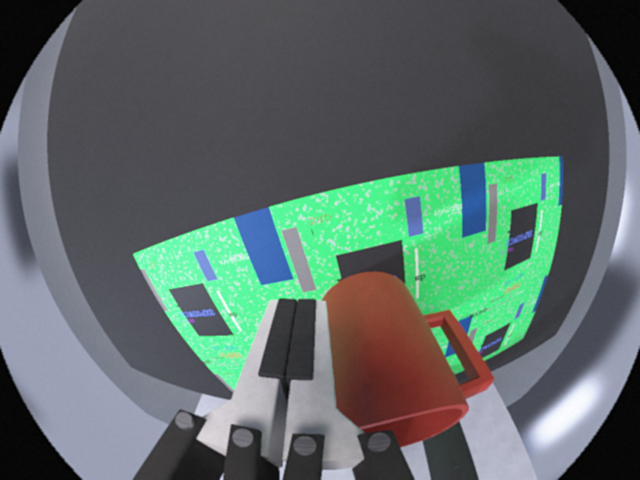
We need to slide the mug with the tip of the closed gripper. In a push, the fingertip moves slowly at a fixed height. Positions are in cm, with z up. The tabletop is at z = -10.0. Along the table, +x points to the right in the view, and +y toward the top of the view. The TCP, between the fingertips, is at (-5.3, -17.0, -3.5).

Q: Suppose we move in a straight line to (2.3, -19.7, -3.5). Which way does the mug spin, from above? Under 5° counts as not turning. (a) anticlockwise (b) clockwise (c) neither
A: b

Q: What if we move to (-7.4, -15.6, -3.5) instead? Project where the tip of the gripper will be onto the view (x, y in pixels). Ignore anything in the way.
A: (244, 294)

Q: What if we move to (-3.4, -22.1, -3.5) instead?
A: (336, 381)
